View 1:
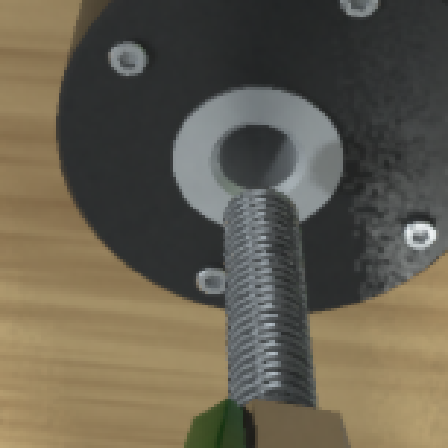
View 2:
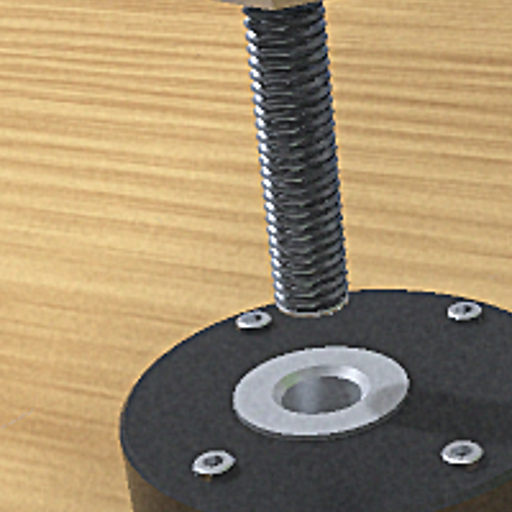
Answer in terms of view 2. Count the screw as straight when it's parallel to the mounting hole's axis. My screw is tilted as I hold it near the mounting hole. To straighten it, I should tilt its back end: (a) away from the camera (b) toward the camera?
a
